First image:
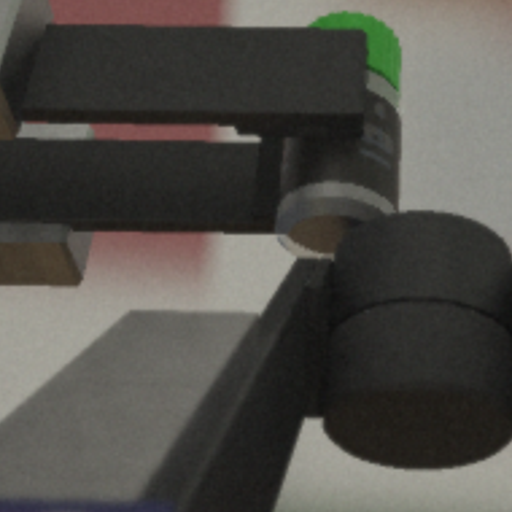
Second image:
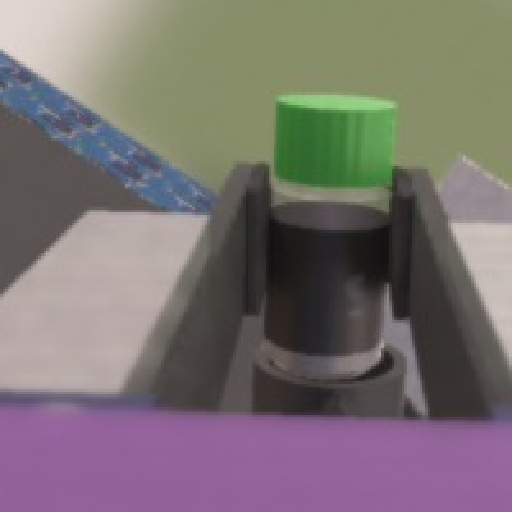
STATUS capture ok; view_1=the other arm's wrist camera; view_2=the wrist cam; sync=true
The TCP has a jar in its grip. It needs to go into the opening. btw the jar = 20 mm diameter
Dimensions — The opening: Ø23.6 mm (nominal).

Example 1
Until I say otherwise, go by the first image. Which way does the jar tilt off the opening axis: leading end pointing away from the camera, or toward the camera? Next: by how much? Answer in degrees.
away, 0.2°

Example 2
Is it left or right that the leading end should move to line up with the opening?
right

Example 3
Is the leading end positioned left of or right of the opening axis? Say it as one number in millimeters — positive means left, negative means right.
14.1

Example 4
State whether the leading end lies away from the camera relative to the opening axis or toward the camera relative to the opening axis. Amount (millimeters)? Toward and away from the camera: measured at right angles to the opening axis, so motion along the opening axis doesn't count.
away, 2.3 mm

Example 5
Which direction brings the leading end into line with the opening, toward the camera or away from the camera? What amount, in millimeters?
toward, 2.3 mm

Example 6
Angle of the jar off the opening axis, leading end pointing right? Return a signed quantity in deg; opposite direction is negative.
0.1
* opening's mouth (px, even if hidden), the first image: [423, 264]
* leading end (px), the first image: [335, 244]
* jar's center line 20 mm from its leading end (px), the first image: [342, 149]
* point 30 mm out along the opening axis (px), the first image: [426, 122]
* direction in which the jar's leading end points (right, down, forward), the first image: [-0.02, 0.84, -0.54]
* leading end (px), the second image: [321, 361]
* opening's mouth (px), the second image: [330, 357]
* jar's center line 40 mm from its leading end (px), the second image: [335, 126]
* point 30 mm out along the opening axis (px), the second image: [339, 198]
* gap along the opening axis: 4.8 mm
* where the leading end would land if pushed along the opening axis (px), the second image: [320, 387]
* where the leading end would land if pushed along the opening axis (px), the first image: [334, 268]
